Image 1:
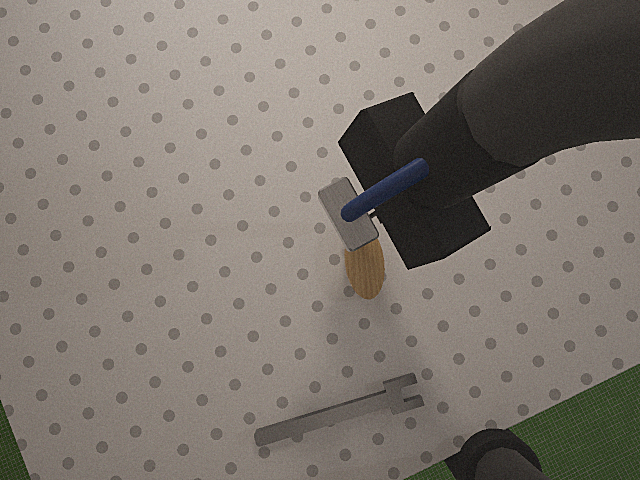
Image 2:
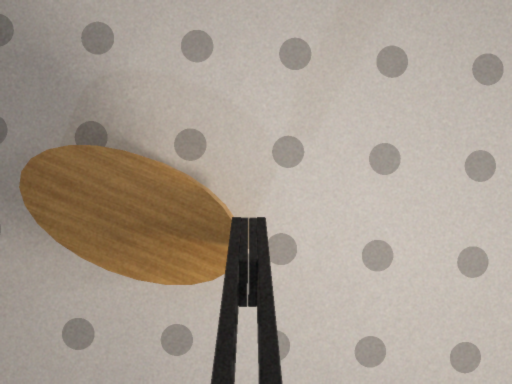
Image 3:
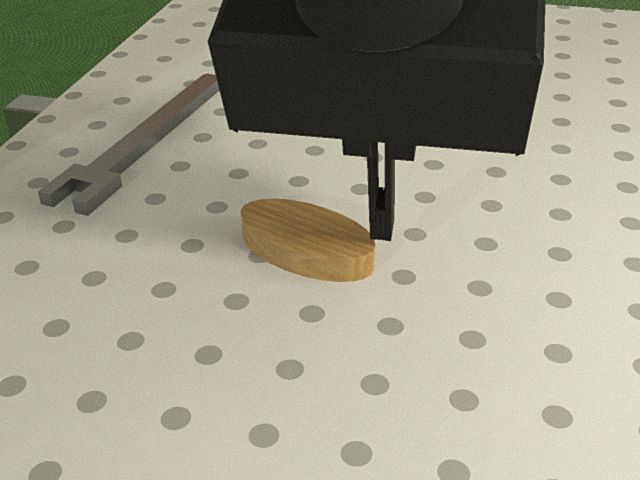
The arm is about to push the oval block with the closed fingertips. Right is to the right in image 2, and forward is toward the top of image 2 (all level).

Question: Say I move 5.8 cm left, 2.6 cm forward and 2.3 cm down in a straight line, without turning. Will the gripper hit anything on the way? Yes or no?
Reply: Yes
